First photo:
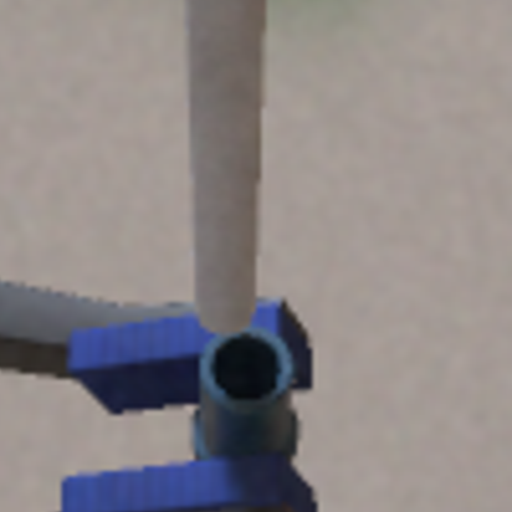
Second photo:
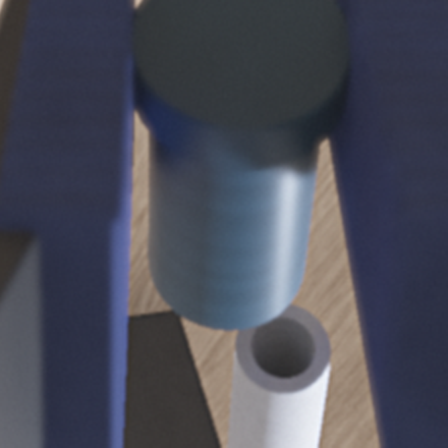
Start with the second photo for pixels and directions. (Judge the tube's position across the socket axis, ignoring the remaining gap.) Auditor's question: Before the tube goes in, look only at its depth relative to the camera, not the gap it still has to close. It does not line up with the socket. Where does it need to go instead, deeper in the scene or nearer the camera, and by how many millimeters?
Deeper in the scene, 2 mm
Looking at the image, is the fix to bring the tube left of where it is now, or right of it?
The fix is to bring it left.
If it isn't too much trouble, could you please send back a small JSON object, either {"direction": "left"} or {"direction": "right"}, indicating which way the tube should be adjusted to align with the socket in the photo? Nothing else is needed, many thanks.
{"direction": "left"}
